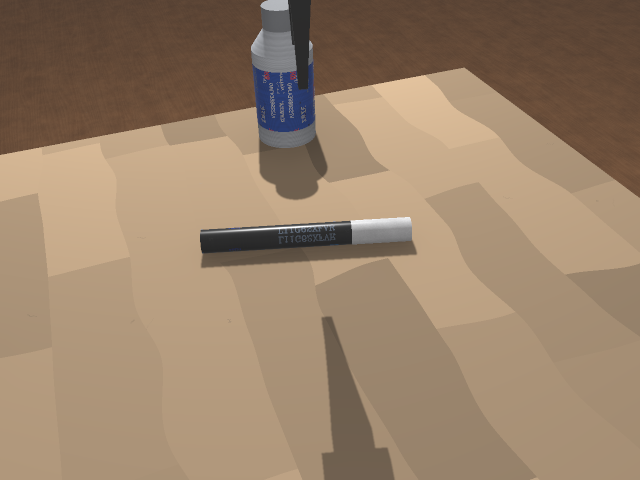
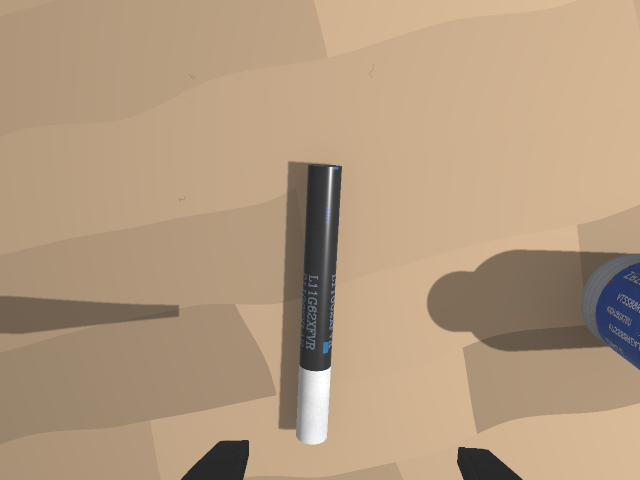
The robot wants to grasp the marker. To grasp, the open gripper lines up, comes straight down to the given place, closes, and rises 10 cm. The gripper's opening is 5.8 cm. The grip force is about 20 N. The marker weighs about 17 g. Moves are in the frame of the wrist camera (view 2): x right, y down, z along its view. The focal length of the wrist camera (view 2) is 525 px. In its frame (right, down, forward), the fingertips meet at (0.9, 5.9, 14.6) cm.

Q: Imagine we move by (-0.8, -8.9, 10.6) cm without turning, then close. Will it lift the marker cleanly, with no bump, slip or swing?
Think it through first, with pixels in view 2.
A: Open fingertips: (261, 174) and (382, 177)
Their height above the table: 0.3 cm
Way in: clear.
The fingers overlap it by 1.3 cm from their tips.
Width at the pads: 1.5 cm
Once gripped, the pads press on it head-on.
Weight: about 17 g
Center of mass: (317, 308), 6.5 cm horizontally from the middle of where it's gripped
The pads can hold that.
Answer: Yes.
